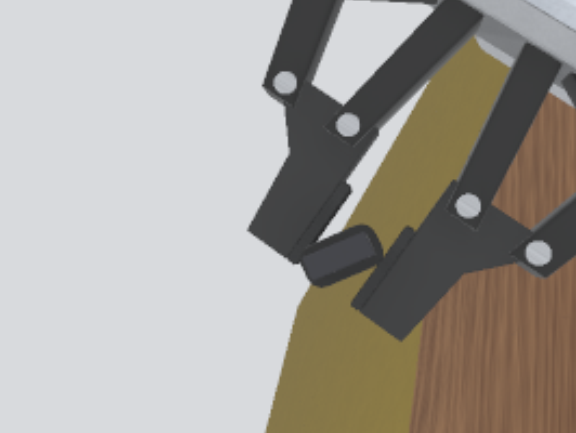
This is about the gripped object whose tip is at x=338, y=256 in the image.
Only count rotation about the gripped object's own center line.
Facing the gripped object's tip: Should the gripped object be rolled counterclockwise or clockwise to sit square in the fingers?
counterclockwise
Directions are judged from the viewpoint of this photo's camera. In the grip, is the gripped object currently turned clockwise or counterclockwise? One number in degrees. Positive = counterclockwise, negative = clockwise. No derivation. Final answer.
-31
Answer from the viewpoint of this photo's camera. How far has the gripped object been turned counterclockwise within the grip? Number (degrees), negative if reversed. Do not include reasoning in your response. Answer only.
-31
